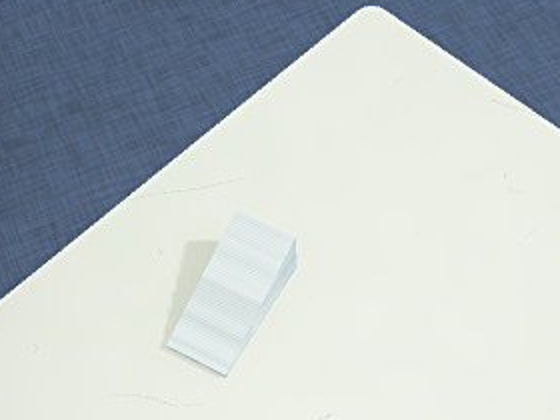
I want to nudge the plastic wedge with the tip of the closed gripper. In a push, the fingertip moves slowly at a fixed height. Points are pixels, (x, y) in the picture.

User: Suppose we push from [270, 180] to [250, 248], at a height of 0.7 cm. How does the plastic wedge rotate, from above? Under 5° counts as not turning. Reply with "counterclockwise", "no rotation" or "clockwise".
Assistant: no rotation
